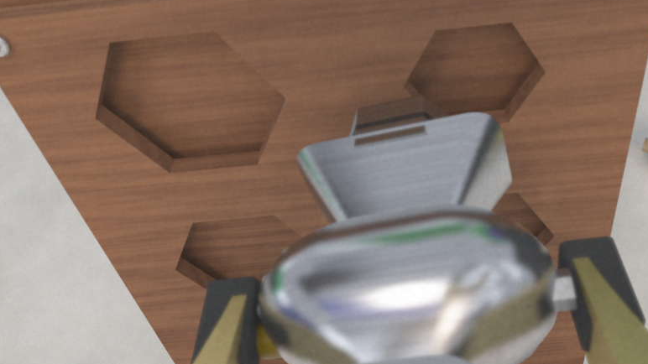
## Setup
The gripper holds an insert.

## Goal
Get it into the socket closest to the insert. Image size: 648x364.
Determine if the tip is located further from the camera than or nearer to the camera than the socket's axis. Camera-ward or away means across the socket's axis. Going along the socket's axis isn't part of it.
Further
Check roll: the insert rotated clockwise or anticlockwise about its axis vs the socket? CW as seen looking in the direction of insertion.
Anticlockwise
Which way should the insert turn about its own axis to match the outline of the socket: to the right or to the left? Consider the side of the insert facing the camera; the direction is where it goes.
Right
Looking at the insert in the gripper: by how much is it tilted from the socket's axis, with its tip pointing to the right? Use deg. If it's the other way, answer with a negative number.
3
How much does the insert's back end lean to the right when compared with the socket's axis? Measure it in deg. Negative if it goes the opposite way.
-3
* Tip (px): (404, 141)
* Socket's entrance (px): (474, 79)
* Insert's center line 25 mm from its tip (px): (405, 224)
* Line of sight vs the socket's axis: 37°
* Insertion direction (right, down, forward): [-0.03, -0.66, 0.75]
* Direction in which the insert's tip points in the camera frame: [0.02, -0.66, 0.75]
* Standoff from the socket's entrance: 12 mm
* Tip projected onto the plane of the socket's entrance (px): (401, 107)
